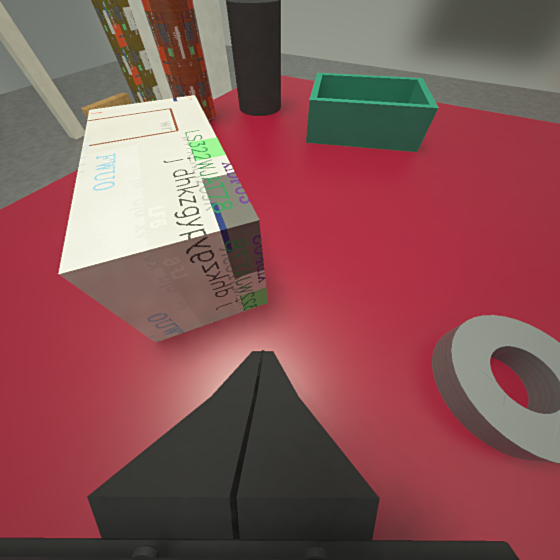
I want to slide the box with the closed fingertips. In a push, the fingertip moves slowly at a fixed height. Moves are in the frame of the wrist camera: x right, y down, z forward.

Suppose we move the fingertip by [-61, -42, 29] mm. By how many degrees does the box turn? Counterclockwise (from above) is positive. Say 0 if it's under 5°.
-13

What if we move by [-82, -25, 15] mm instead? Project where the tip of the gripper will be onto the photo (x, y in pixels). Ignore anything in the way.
[138, 310]
